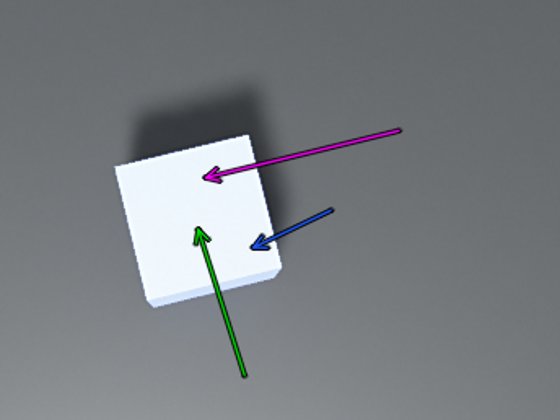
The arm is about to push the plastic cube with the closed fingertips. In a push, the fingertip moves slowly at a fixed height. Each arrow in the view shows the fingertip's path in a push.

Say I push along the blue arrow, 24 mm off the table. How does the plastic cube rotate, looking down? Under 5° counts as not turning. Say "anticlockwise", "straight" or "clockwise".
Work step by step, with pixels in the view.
The push goes from (331, 210) to (253, 247).
In the view, it goes mostly left.
The center of mass is at (198, 225).
The push's line passes below the center of mass.
Pushing left, below the center of mass, turns it clockwise.
Answer: clockwise
